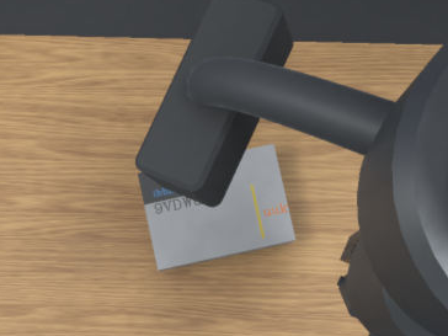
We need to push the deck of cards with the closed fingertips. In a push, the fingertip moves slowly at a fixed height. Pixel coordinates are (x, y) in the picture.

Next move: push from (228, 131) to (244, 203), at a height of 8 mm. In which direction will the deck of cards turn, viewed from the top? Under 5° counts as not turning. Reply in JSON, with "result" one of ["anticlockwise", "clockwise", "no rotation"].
{"result": "clockwise"}
